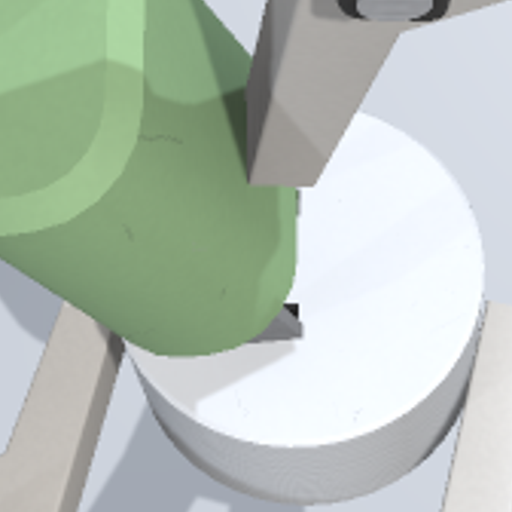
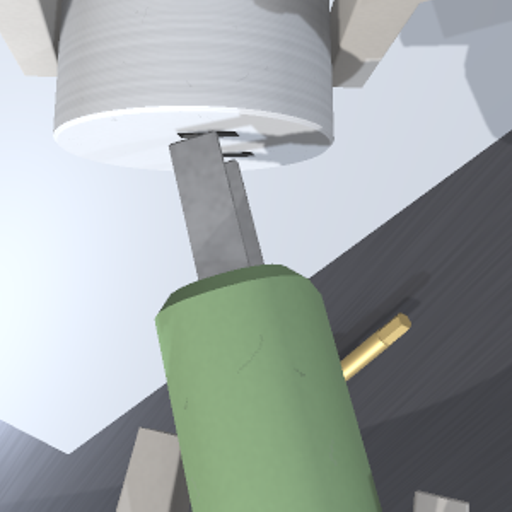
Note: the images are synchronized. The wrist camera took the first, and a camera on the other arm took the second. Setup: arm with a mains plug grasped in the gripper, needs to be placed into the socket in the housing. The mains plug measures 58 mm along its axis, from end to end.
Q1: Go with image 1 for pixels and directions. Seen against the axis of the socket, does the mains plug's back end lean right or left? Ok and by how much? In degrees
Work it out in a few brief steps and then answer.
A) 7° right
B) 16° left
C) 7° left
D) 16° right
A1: Leading end at (273, 273)
50 mm back along its center line: (58, 83)
If it were straight, that would be at (226, 14)
The difference has a component of 178.3 px left
At about 13.1 px/mm, that's 178.3 / 13.1 = 13.6 mm
Its back end leans asin(13.6 / 50) = 16° that way, so its leading end points right
Answer: B

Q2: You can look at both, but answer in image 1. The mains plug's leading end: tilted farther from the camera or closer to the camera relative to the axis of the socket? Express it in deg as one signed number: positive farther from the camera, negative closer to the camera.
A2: 2

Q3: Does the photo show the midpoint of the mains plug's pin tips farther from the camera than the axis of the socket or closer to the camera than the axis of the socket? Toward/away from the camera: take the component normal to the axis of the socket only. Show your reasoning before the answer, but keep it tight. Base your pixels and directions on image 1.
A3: Image 1: leading end at (273, 273), socket at (261, 258)
Image 2: leading end at (204, 152), socket at (217, 145)
Let g be the gap along the axis, d the offset away from image 1's camera, and s the offset to the right in image 1
s ≈ 0.9 mm
In image 1 it looks -1.7 mm out along the axis: 0.4 g + 0.91 d - 0.01 s = -1.7
In image 2 it looks 1.0 mm out along the axis: 0.98 g + 0.2 d + 0.08 s = 1.0
Solving: g = 1.5 mm, d = -2.5 mm
Answer: closer

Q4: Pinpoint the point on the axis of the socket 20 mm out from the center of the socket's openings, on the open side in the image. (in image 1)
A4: (244, 171)

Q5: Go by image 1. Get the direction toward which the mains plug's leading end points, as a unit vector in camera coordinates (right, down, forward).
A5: [0.41, 0.37, 0.84]

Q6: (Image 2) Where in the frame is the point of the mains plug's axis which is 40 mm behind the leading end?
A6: (281, 473)

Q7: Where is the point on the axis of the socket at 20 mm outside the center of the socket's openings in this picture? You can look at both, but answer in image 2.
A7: (216, 297)

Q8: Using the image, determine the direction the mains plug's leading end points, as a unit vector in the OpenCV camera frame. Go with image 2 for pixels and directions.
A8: [-0.22, -0.86, 0.47]

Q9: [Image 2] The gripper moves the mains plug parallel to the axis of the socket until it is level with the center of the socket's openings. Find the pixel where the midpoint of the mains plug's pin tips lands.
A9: (204, 142)

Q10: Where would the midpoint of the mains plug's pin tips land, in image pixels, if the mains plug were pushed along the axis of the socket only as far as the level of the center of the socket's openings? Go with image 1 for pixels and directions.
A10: (274, 279)
